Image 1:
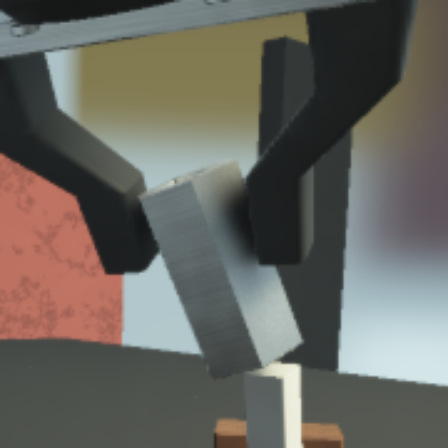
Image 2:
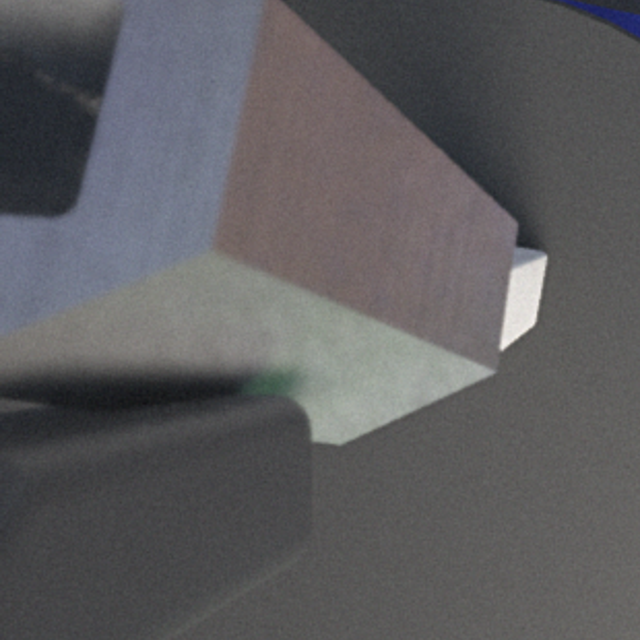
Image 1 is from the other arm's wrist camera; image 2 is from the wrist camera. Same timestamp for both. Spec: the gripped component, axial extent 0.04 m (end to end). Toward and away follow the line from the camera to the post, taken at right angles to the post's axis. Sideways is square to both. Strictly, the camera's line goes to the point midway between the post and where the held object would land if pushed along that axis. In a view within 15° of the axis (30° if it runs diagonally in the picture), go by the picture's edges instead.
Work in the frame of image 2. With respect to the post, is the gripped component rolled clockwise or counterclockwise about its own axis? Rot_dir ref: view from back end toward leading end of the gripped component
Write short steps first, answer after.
Across its leading end, its midline runs from [343, 435] to [393, 152]
Matched to the post, that would run from [329, 433] to [406, 154]
So it's rolled about 5° counterclockwise
Final answer: counterclockwise
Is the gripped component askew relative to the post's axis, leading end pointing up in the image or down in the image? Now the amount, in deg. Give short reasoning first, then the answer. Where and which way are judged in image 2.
Leading end at [369, 289]
30 mm back along its center line: [121, 168]
If it were straight, that would be at [187, 341]
The difference has a component of 189.7 px up in the image
At about 20.9 px/mm, that's 189.7 / 20.9 = 9.1 mm
Its back end leans asin(9.1 / 30) = 18° that way, so its leading end points down in the image
Final answer: down, 18°
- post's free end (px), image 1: [271, 369]
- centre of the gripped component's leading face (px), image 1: [253, 355]
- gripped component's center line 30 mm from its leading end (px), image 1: [202, 224]
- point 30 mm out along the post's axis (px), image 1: [266, 229]
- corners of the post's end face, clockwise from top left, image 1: [242, 373], [260, 361], [300, 364], [283, 377]
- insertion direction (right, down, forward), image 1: [0.06, 0.94, 0.34]
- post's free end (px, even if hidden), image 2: [388, 333]
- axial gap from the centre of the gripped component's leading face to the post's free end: 3.2 mm
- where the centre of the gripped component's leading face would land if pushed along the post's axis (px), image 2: [381, 285]
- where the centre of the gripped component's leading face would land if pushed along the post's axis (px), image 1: [254, 369]
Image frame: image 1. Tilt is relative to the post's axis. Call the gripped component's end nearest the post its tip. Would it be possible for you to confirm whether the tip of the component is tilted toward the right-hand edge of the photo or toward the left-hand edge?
It is tilted toward the right-hand edge.
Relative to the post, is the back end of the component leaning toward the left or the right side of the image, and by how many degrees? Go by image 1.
Toward the left side, 18 degrees
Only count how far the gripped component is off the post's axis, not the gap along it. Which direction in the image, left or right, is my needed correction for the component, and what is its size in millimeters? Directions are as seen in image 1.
Right, 3.8 mm
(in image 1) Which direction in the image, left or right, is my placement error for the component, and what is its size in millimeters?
Left, 3.8 mm
